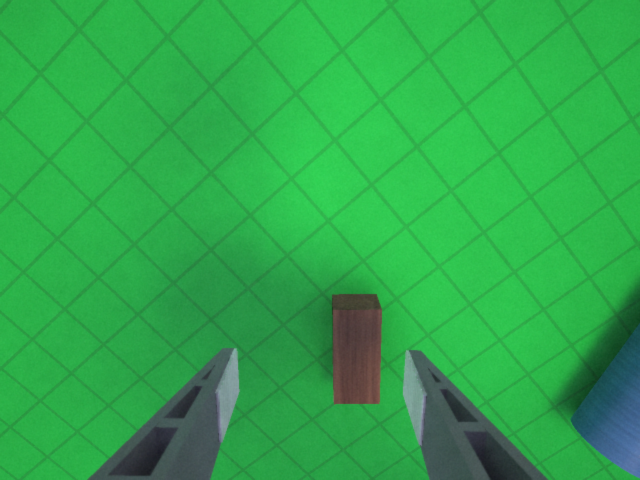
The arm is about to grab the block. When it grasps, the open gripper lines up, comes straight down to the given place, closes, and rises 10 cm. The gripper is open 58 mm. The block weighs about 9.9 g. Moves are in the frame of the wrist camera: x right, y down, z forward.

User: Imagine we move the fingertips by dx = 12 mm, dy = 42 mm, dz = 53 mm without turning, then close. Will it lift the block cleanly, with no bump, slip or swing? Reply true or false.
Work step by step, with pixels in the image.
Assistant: Open fingertips: (285, 418) and (404, 420)
Their height above the table: 8 mm
Way in: clear.
Between the pads: nothing. They close 7 mm to the side of it.
Answer: false
